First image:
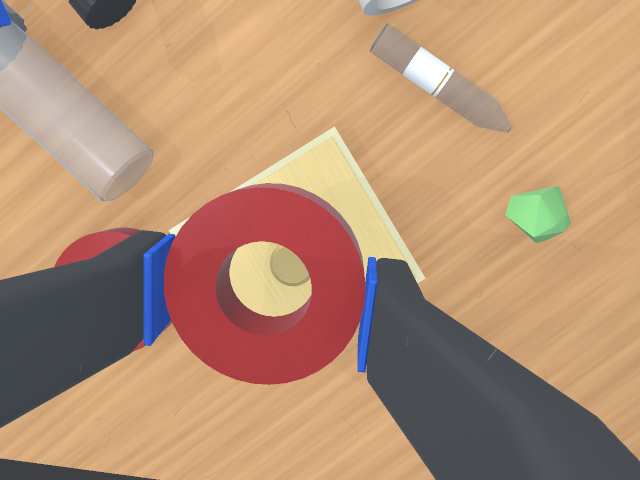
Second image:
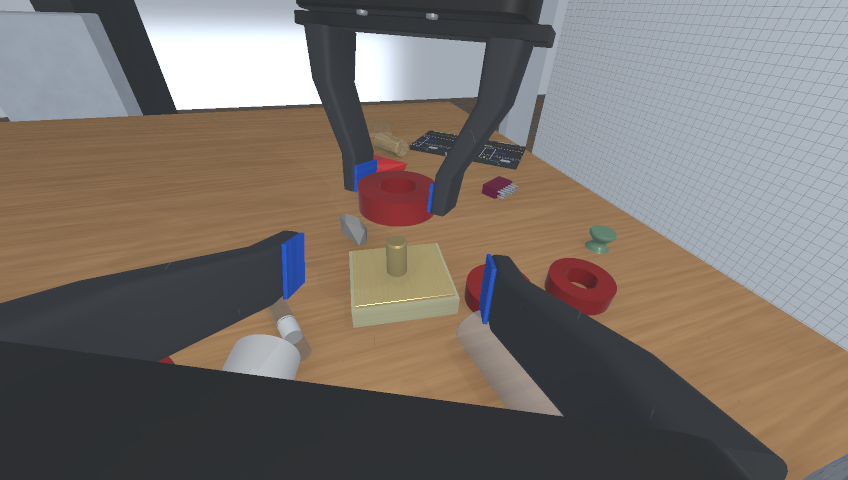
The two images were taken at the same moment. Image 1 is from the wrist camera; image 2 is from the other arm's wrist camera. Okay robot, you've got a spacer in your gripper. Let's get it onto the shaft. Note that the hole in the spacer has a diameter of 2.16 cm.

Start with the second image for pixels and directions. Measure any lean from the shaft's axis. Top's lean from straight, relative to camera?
2° away from the camera.
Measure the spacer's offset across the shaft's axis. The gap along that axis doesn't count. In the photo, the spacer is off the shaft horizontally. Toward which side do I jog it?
The left side
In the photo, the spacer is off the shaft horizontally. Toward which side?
The right side
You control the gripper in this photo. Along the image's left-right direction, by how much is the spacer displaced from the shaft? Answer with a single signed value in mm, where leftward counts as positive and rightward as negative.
-1.0 mm
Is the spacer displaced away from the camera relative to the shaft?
No
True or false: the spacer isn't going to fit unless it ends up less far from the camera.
False
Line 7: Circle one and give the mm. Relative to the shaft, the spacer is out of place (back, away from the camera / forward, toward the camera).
Forward, toward the camera, 2.6 mm
